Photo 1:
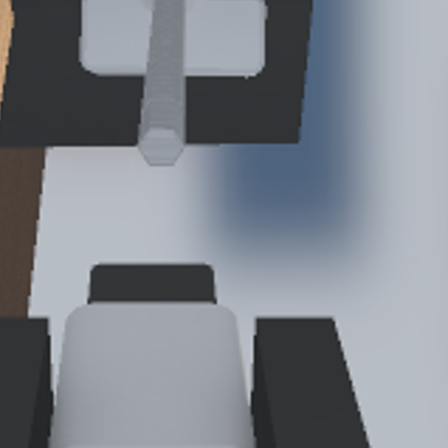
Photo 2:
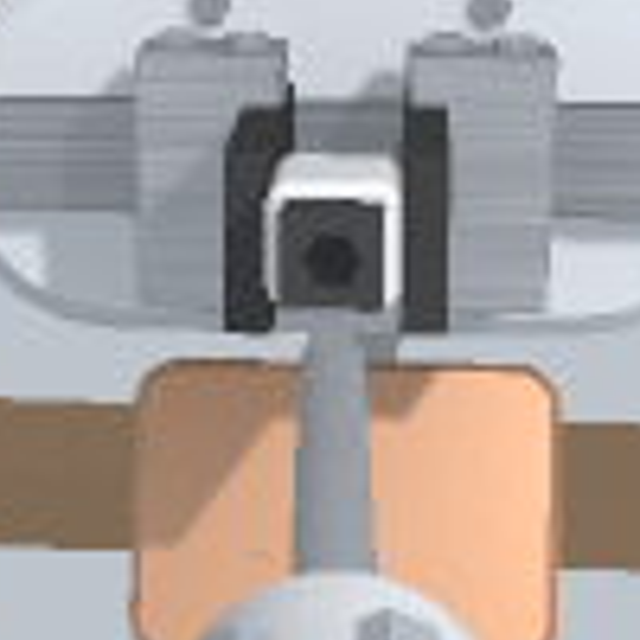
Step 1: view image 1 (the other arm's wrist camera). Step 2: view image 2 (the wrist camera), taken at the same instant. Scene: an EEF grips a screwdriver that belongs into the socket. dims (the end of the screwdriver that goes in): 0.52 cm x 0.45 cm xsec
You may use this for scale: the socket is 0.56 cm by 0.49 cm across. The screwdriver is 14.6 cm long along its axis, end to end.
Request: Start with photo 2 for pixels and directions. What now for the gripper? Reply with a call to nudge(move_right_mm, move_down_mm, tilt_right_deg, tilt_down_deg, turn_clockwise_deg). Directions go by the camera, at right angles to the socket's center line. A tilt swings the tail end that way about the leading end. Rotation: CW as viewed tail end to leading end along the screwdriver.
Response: nudge(-1.0, -1.1, -2, 2, 0)
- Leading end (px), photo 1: [161, 148]
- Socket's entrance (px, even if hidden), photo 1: [152, 311]
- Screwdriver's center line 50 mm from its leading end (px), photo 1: [168, 21]
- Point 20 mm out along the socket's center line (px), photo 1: [152, 199]
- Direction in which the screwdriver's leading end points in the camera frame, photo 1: [-0.03, 0.40, -0.92]
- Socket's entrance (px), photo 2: [330, 263]
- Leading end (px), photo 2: [331, 355]
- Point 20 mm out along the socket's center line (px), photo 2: [324, 313]
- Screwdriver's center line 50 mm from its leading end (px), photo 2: [333, 535]
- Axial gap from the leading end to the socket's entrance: 30 mm
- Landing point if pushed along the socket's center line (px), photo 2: [341, 275]
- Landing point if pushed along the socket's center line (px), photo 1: [163, 299]
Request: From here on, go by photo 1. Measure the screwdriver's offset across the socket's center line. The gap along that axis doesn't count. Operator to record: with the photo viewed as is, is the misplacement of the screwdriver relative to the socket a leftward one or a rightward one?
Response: Rightward
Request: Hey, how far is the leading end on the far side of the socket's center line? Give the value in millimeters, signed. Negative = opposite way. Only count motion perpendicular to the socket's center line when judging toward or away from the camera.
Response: -1
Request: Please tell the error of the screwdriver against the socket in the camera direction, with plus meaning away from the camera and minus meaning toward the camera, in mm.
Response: -1 mm
